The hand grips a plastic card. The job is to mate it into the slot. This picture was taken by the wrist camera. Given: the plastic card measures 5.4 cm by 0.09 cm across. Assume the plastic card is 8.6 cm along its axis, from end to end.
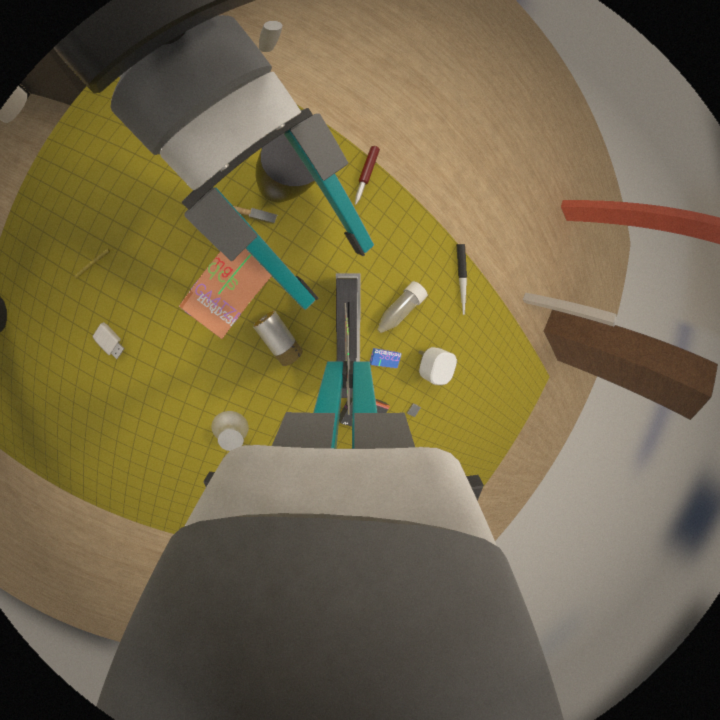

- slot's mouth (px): (348, 331)
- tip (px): (345, 332)
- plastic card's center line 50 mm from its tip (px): (346, 354)
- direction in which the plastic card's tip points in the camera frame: [-0.05, -0.41, 0.91]
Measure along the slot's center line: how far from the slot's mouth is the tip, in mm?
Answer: Can't tell exactly when looking along the axis: roughly 0 to 17 mm. A look from the side would help.
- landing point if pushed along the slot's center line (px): (345, 331)
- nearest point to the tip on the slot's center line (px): (348, 332)
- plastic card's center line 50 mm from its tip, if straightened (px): (343, 349)
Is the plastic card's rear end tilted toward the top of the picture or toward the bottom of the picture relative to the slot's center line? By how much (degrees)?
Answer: down, 4.5 degrees
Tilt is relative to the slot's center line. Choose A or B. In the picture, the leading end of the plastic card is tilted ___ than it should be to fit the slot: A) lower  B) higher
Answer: B
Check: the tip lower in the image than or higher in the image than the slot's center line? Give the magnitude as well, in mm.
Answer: higher, 0.4 mm
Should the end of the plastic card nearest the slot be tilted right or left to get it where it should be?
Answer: right
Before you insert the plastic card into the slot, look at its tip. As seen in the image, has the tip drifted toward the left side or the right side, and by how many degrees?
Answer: The left side, 3.1 degrees
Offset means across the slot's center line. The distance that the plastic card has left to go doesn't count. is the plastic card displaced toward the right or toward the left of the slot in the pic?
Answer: toward the left
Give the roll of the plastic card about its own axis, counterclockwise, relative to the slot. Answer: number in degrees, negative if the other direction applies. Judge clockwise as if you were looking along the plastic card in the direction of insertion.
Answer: +0.3
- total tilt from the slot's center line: 5.5 degrees
